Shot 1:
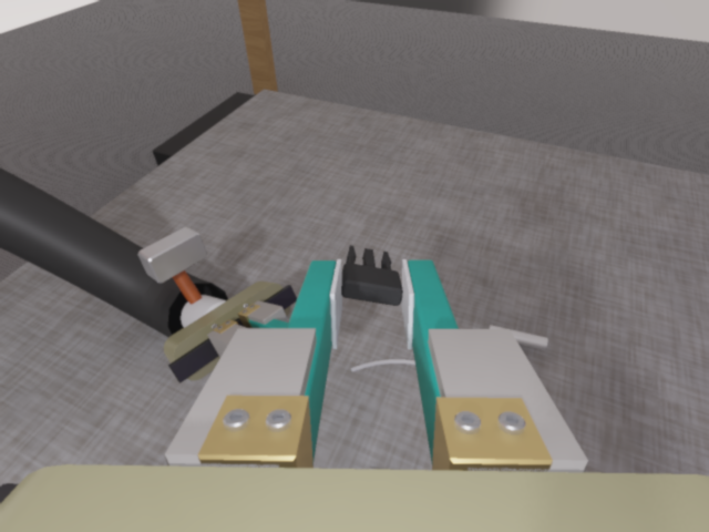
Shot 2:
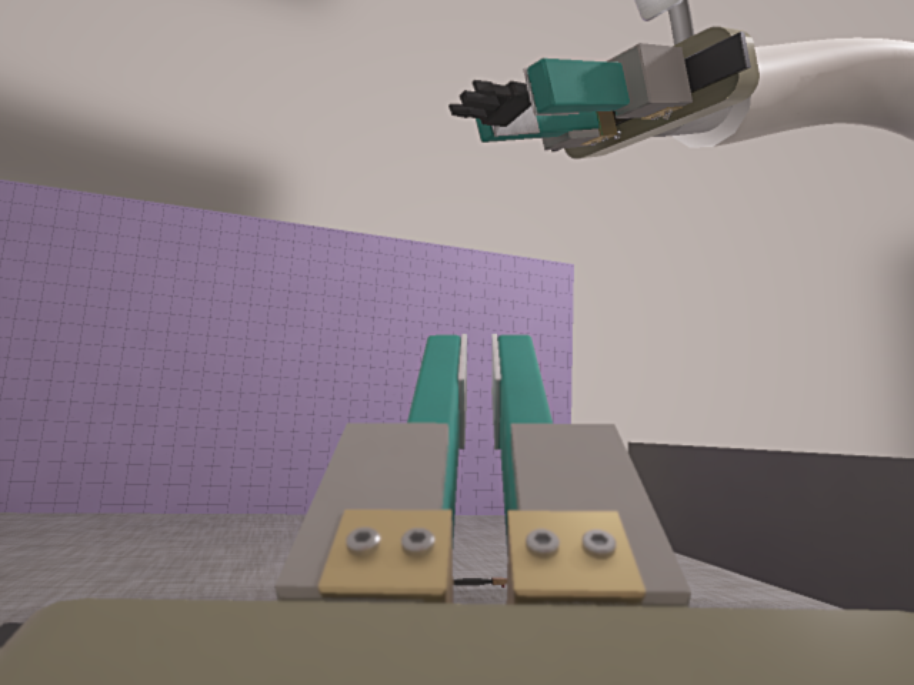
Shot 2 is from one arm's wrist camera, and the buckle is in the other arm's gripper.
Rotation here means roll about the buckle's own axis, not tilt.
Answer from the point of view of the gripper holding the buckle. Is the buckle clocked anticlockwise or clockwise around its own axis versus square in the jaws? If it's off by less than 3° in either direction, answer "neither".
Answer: Clockwise
